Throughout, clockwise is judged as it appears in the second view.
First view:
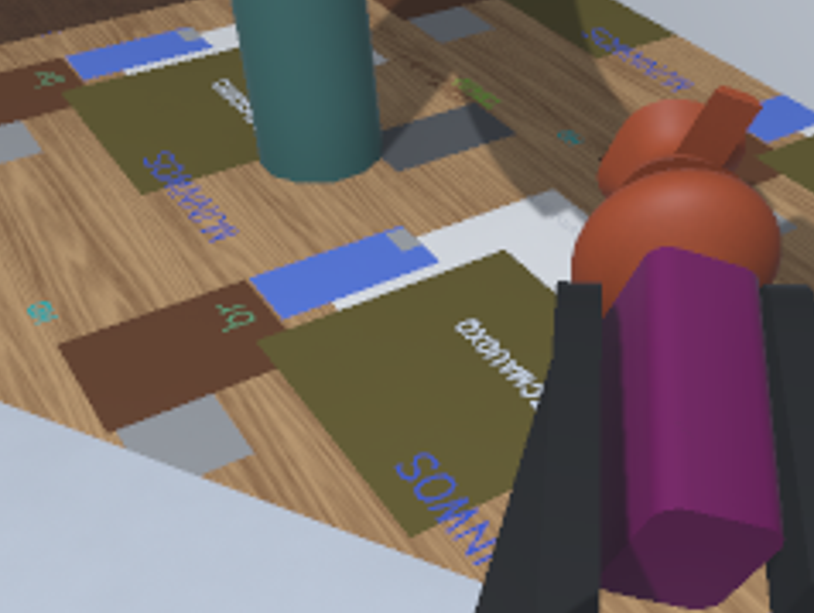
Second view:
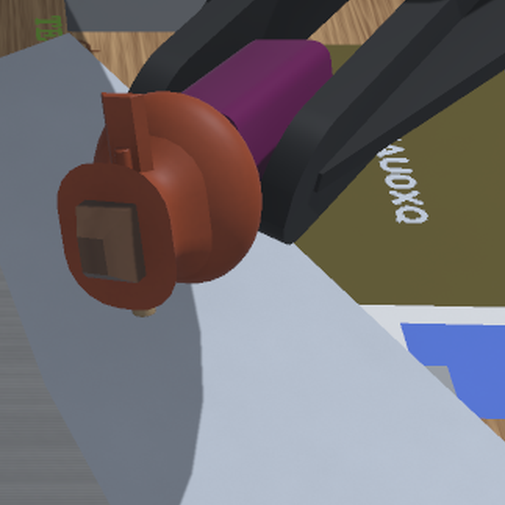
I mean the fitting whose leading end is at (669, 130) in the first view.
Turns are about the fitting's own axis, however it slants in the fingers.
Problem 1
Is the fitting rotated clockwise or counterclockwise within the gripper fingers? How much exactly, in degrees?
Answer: Counterclockwise, 22 deg
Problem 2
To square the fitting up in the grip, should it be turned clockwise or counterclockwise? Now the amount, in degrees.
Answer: Clockwise, 22 deg
